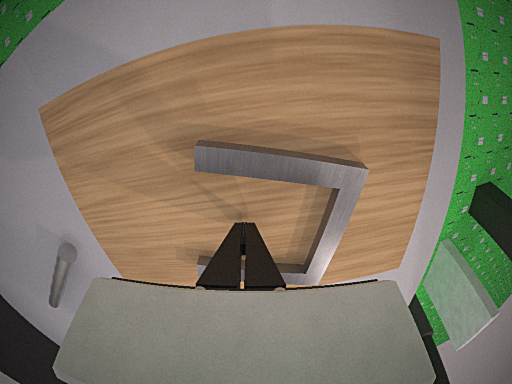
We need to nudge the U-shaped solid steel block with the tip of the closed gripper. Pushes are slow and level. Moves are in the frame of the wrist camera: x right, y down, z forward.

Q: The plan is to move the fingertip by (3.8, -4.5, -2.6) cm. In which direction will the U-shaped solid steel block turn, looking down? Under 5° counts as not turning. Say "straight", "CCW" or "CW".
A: CW

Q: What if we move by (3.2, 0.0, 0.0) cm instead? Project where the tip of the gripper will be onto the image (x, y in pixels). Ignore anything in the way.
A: (291, 227)
